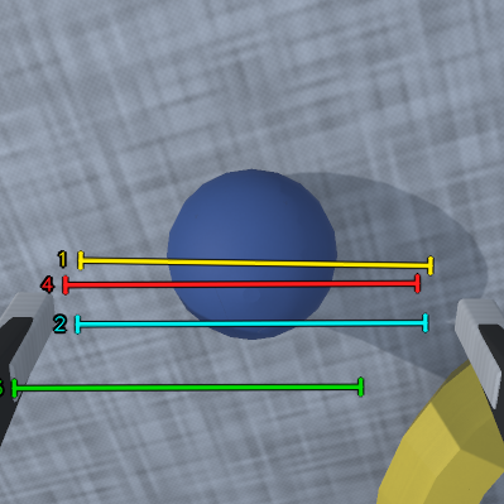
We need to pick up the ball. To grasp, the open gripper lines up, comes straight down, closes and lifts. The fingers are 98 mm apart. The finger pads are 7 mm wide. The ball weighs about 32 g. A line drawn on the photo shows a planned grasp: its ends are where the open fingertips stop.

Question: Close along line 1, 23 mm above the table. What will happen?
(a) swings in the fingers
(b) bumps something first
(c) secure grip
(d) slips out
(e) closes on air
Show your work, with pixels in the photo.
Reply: Open fingertips: (80, 260) and (430, 265)
Way in: clear.
The fingers overlap it by 24 mm from their tips.
Width at the pads: 46 mm
Once gripped, the pads press on it head-on.
Weight: about 32 g
Center of mass: (252, 253), 3 mm horizontally from the middle of where it's gripped
The pads can hold that.
Answer: c
